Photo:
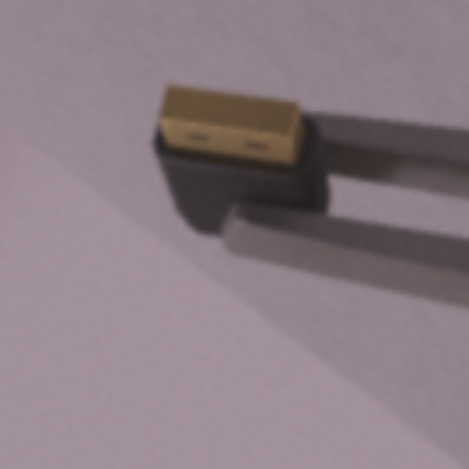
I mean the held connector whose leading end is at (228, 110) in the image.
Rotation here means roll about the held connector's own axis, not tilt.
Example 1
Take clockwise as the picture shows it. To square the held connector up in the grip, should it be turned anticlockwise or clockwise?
Anticlockwise
